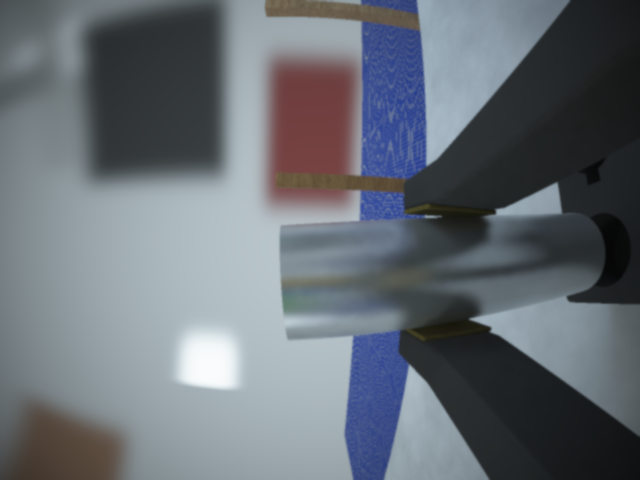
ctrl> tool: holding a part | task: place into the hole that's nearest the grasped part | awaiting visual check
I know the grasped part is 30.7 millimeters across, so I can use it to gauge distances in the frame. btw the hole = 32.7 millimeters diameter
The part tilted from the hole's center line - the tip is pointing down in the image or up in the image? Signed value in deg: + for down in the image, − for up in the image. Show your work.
Tip at x=575, y=252
50 mm back along its center line: x=480, y=265
If it were straight, that would be at x=480, y=252
The difference has a component of 13.3 px down in the image
At about 3.25 px/mm, that's 13.3 / 3.25 = 4.1 mm
Its back end leans asin(4.1 / 50) = 5° that way, so its tip points up in the image
Final answer: -5
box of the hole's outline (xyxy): [576, 212, 631, 286]
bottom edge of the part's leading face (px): x=575, y=291
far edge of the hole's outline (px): x=576, y=249
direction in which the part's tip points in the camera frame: [1.00, -0.06, 0.07]
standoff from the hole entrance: 24.8 mm
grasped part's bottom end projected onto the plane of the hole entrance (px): x=604, y=252
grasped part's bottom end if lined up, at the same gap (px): x=572, y=249
